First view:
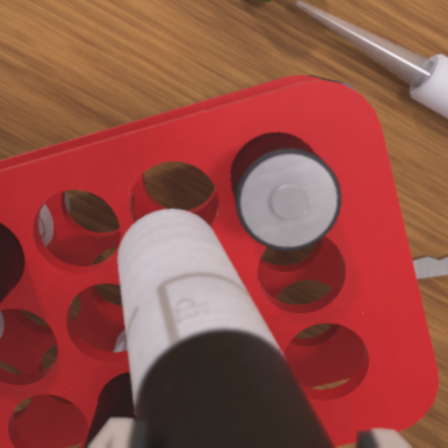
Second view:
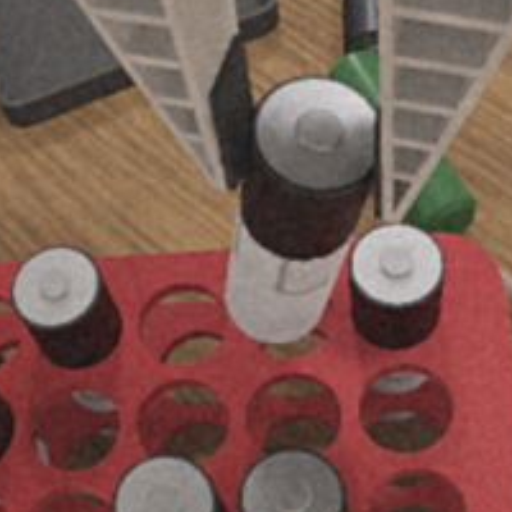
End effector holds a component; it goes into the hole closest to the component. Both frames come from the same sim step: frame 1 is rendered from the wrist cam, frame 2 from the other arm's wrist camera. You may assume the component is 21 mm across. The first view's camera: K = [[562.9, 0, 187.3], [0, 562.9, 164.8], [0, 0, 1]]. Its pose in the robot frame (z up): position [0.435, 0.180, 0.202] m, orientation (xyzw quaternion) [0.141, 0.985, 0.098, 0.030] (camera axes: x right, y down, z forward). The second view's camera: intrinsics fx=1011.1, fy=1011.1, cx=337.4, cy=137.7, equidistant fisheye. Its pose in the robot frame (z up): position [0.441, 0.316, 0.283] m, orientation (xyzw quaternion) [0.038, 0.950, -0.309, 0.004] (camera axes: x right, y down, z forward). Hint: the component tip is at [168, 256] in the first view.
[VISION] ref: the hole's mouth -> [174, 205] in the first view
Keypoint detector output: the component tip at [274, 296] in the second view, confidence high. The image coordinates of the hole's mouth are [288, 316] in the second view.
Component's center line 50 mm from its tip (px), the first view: [225, 428]
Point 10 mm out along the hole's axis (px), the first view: [171, 217]
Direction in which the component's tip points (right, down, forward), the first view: [-0.17, -0.26, 0.95]
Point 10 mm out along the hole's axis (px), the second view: [284, 296]
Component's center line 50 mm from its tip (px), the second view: [303, 191]
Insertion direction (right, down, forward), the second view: [0.03, 0.59, 0.81]
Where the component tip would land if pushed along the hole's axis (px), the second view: [282, 336]
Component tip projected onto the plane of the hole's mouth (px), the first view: [174, 226]

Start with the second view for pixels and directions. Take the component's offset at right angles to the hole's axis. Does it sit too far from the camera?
No.

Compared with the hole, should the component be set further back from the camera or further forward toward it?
Further back

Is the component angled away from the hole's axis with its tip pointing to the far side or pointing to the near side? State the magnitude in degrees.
Far side, 8°

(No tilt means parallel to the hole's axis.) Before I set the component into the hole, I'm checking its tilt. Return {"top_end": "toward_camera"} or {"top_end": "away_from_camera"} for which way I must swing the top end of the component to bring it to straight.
{"top_end": "away_from_camera"}

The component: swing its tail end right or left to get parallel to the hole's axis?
Left
